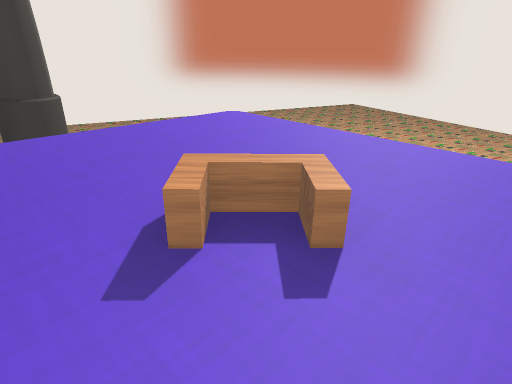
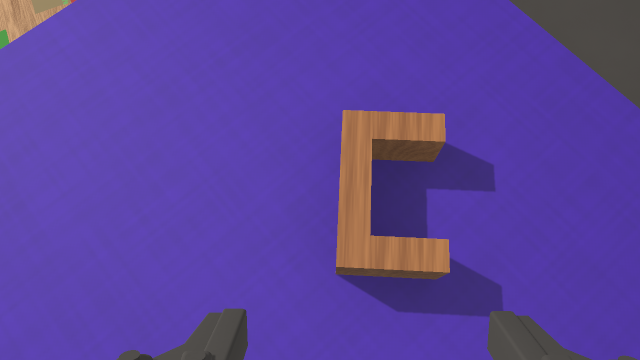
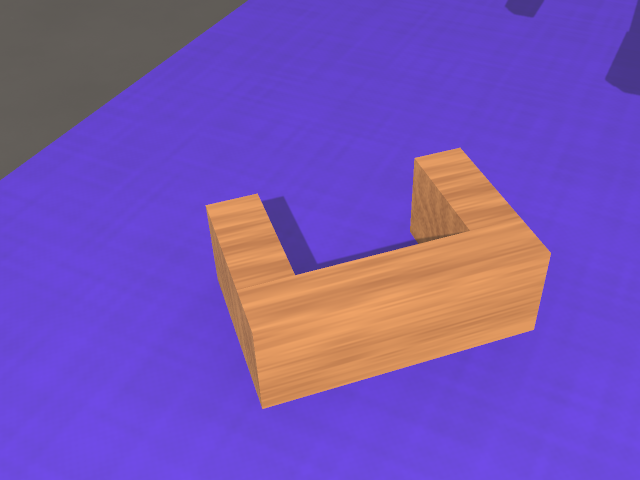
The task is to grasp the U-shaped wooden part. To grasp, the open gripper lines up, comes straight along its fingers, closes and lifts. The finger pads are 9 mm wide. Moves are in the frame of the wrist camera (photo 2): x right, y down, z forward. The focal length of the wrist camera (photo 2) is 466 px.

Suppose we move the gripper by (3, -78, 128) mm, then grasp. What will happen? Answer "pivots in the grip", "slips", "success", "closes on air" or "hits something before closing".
hits something before closing

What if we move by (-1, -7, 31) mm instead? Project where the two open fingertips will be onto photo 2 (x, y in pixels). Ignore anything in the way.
(257, 280) and (451, 281)

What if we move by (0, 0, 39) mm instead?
(264, 294) and (449, 295)

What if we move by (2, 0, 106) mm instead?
(284, 262) and (417, 263)
